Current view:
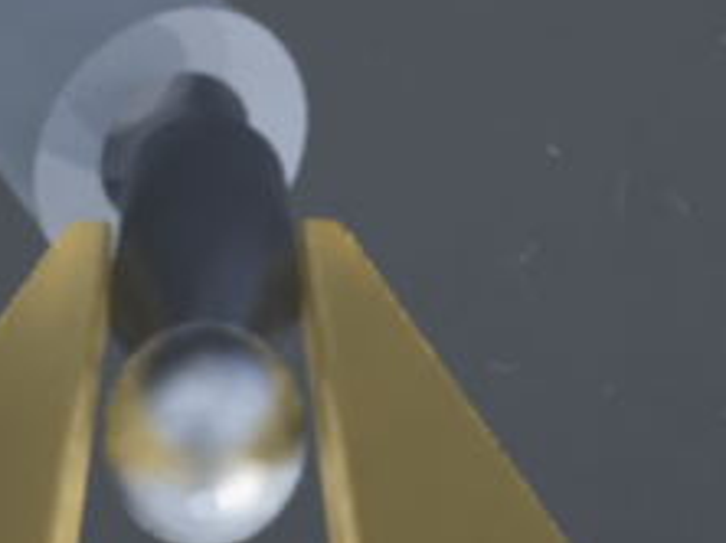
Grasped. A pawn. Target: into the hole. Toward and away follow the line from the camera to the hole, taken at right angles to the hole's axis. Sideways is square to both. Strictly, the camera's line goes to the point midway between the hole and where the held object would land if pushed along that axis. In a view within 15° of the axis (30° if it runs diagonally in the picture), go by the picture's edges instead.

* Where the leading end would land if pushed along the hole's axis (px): (163, 144)
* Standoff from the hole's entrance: 8.2 mm
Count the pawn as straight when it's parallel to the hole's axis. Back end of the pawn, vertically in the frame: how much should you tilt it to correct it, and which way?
19.4°, up
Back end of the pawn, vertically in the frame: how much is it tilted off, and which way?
19.4°, down
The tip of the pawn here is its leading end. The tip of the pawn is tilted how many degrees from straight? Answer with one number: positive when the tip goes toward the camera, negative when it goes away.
-18.8°
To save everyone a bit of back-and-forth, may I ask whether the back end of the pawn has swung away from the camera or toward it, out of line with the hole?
Toward
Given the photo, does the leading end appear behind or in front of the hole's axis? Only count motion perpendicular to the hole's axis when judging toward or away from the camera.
In front
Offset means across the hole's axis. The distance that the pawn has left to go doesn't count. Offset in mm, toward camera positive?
1.6 mm
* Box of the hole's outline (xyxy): [100, 72, 250, 228]
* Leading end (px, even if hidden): (205, 186)
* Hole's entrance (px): (177, 151)
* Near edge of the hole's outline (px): (127, 102)
